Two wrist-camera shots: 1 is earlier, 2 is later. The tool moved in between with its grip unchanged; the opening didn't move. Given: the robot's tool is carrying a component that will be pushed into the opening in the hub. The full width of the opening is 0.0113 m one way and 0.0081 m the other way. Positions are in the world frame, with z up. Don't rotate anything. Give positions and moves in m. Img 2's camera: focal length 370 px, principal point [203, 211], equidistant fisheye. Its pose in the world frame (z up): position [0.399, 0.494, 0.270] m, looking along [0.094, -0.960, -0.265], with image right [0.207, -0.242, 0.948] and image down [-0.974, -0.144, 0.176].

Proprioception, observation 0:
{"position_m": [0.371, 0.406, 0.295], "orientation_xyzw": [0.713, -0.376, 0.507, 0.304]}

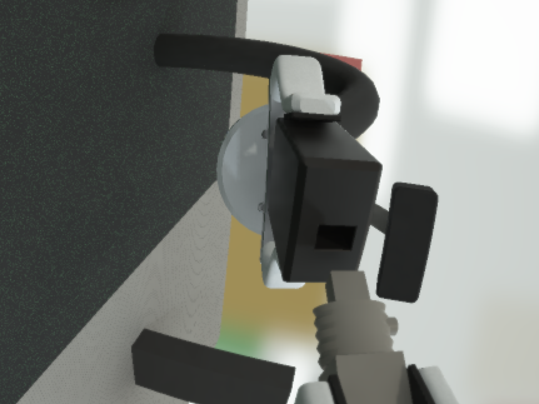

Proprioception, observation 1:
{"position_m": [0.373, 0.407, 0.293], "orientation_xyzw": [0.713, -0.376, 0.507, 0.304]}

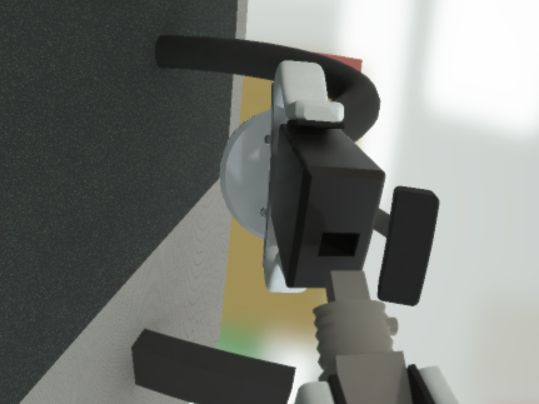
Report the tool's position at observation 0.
[0.371, 0.406, 0.295]

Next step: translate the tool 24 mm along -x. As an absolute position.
[0.349, 0.407, 0.293]

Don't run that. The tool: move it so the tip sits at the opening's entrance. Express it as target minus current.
[0.009, -0.002, -0.003]
